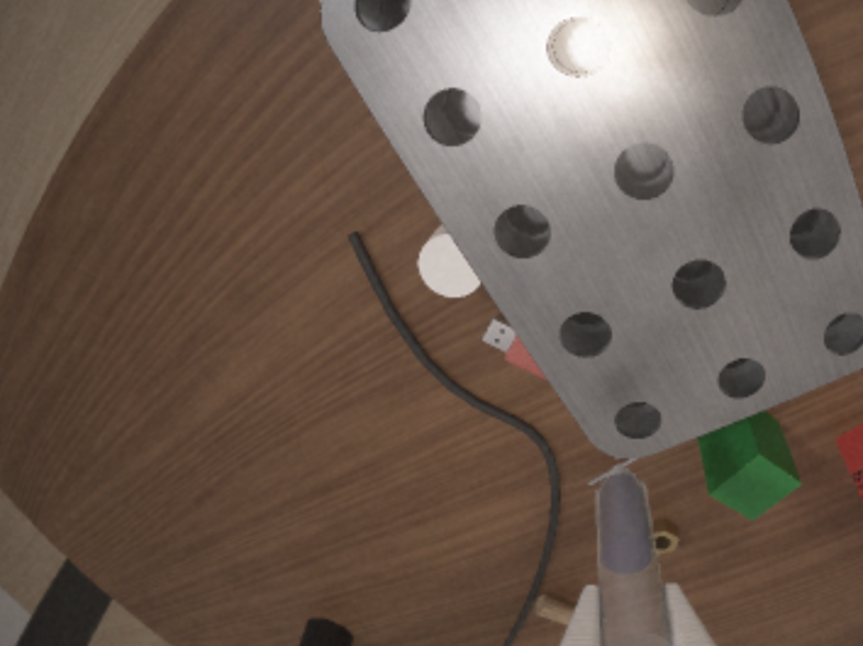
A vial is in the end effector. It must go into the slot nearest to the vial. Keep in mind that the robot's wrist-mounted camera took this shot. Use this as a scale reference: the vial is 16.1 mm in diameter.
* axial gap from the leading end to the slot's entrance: 17 mm
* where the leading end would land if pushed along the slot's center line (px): x=618, y=436
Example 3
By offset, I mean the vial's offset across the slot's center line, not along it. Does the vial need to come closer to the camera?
Yes.
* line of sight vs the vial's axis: 34°
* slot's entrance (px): x=638, y=421
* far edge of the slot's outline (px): x=639, y=439
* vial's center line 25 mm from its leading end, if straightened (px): x=621, y=526
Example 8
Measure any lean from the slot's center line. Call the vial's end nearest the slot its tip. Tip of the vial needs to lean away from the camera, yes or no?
No
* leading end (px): x=619, y=469
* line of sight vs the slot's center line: 39°
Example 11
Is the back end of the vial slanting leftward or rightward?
It slants rightward.
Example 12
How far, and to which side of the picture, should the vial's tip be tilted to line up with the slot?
2° to the right
